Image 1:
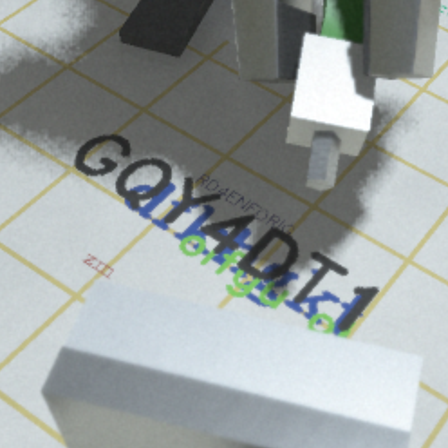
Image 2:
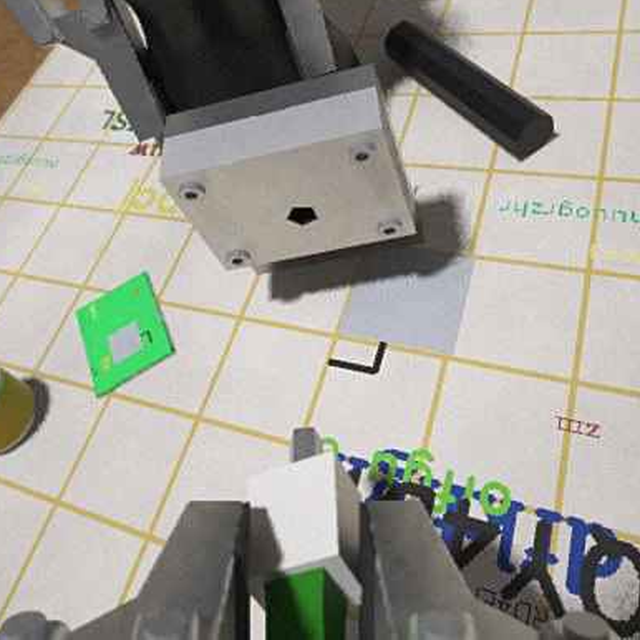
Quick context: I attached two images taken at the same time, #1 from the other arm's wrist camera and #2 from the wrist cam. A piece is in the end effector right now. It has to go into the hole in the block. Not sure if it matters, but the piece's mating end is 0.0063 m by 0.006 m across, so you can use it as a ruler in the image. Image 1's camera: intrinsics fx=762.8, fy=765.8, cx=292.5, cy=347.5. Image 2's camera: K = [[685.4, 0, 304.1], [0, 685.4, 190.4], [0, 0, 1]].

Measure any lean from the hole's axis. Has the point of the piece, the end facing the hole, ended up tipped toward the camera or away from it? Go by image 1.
Away from it
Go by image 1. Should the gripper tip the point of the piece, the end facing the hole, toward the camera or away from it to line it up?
Toward the camera
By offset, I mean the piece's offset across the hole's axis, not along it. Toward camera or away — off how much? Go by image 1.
1.5 mm away from the camera.
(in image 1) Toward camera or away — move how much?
1.5 mm toward the camera.
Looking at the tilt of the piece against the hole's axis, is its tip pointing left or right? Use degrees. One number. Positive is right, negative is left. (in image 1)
+8
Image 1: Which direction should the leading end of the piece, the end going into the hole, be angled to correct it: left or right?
left
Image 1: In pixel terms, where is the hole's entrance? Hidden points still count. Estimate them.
(249, 389)
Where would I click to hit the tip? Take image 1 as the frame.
(318, 184)
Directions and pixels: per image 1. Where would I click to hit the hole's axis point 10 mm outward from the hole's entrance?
(263, 341)
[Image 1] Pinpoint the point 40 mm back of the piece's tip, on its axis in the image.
(345, 13)
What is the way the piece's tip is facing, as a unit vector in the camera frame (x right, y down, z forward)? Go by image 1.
[-0.15, 0.97, -0.18]
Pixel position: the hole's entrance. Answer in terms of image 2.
(302, 215)
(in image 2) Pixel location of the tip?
(305, 437)
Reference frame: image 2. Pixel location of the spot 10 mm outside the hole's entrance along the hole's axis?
(303, 251)
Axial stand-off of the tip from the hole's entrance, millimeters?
51.2 mm
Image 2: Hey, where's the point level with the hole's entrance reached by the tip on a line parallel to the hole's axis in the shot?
(300, 220)
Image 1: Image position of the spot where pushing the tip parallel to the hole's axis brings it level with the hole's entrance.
(254, 395)
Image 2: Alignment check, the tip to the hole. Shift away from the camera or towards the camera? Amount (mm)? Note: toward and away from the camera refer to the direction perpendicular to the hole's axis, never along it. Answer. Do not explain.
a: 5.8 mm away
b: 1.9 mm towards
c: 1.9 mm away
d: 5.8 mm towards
b
